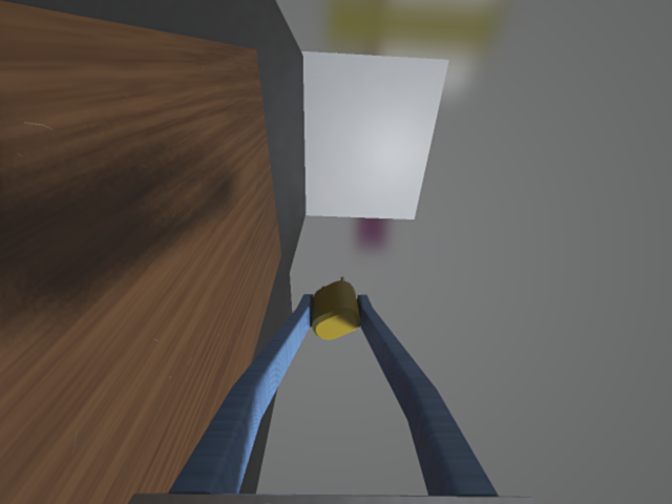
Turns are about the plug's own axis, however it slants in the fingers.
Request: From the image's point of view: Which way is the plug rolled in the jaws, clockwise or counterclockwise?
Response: Counterclockwise
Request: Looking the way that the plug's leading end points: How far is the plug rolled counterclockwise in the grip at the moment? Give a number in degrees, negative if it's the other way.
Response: 29.7
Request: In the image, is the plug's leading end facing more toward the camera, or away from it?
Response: Away
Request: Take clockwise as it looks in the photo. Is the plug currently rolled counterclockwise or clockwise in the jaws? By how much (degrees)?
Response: Counterclockwise, 29.7°
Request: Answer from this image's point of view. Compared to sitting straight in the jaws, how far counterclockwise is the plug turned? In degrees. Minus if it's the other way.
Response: 29.7
